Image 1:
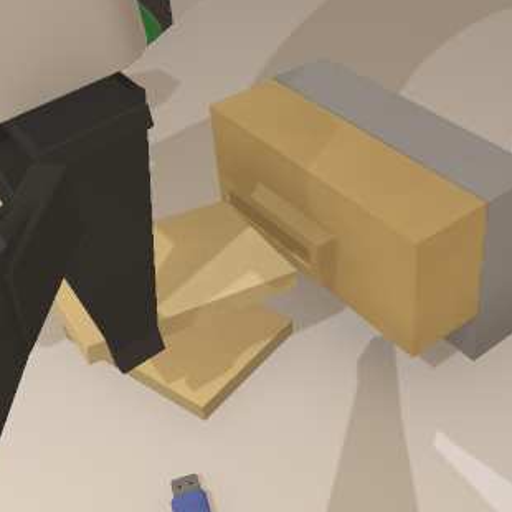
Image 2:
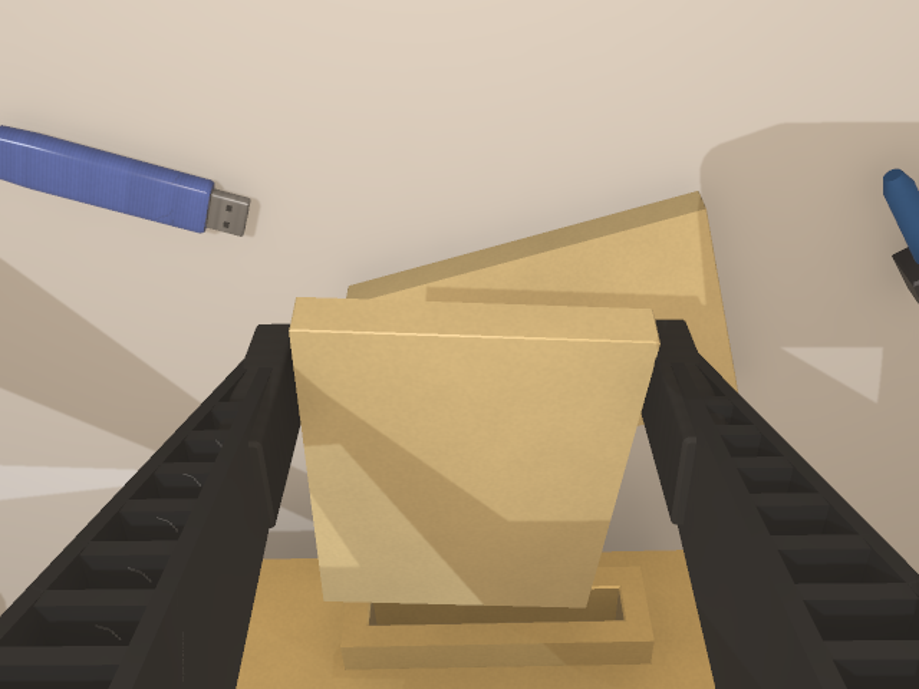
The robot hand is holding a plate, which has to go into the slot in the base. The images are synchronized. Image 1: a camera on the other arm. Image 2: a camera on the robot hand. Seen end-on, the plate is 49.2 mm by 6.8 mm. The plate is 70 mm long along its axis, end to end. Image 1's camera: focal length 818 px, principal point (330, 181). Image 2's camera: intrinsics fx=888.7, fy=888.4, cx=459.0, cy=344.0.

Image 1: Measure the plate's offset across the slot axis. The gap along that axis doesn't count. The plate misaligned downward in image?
Yes
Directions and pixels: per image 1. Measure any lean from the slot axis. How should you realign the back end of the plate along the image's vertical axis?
Tilt it down
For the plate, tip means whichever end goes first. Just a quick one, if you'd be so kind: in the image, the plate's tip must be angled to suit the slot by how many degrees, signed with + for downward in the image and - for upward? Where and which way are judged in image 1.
-8°
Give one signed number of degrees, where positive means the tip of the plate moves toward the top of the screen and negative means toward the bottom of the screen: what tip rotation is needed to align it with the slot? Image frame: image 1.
8
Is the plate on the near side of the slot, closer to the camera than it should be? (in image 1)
Yes
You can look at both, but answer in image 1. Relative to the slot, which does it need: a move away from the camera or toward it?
away
